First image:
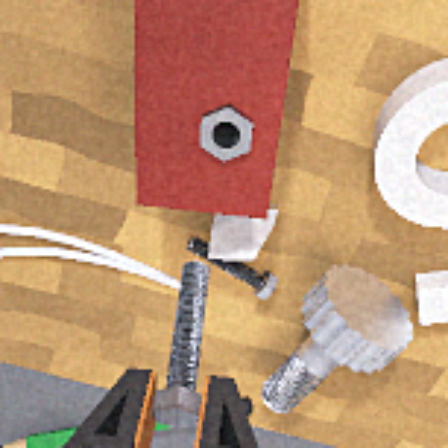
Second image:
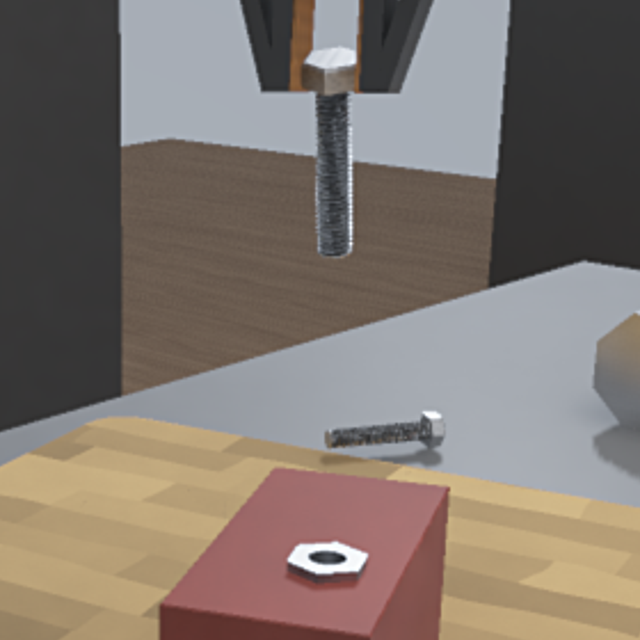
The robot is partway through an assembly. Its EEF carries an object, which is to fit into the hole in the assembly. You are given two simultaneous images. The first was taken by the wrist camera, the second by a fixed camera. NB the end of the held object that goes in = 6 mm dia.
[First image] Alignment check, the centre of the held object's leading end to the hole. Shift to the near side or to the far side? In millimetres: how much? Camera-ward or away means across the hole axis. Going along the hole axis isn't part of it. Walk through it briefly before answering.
The first image: tip at (196, 268), hole at (226, 135)
The second image: tip at (334, 251), hole at (327, 557)
Let g be the gap along the axis, d the offset away from the first image's camera, and s the offset to the right in the first image
s ≈ -1.5 mm
In the first image it looks 27.0 mm out along the axis: 0.49 g + 0.87 d + 0.01 s = 27.0
In the second image it looks 53.8 mm out along the axis: 0.92 g - 0.37 d - 0.11 s = 53.8
Solving: g = 57.7 mm, d = -1.5 mm
So: far side, 1.5 mm
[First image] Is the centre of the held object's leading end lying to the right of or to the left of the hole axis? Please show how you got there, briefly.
Tip at (196, 268), hole at (226, 135)
Gap along the axis ≈ 57.7 mm
Pushed straight in, it lands at (220, 129)
Its miss has a component of 5.9 px left
Scale that way ≈ 3.85 px/mm
Offset = 5.9 / 3.85 = 1.5 mm
So: left
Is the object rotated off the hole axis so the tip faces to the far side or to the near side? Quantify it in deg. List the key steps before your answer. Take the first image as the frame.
Tip at (196, 268)
30 mm back along its center line: (180, 394)
If it were straight, that would be at (178, 369)
The difference has a component of 28.6 px to the far side
At about 3.58 px/mm, that's 28.6 / 3.58 = 8.0 mm
Its tail end leans asin(8.0 / 30) = 15° that way, so its tip points to the near side
So: near side, 15°
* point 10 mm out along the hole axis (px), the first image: (222, 155)
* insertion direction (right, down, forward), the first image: [0.11, -0.75, 0.65]
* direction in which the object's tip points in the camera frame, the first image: [0.10, -0.90, 0.43]
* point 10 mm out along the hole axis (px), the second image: (329, 508)
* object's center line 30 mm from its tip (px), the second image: (333, 88)
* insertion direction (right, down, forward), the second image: [0.03, 0.93, 0.36]
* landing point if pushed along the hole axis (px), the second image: (321, 554)
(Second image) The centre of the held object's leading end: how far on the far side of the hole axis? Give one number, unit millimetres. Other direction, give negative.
1.6
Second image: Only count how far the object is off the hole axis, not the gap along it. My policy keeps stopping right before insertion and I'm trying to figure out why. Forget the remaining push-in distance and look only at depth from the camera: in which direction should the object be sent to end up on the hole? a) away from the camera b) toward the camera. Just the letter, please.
b
